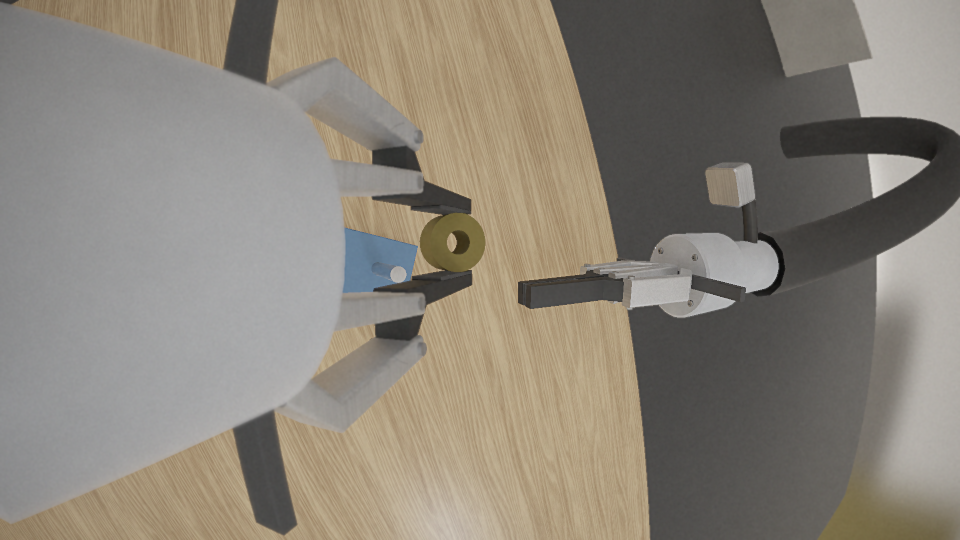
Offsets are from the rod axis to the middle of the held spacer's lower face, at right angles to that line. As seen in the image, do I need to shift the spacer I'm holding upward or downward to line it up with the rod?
downward
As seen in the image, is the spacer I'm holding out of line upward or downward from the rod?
upward
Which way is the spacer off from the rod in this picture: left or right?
right
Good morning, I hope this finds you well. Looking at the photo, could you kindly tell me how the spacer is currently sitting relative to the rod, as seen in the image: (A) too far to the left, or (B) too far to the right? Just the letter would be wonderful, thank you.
B
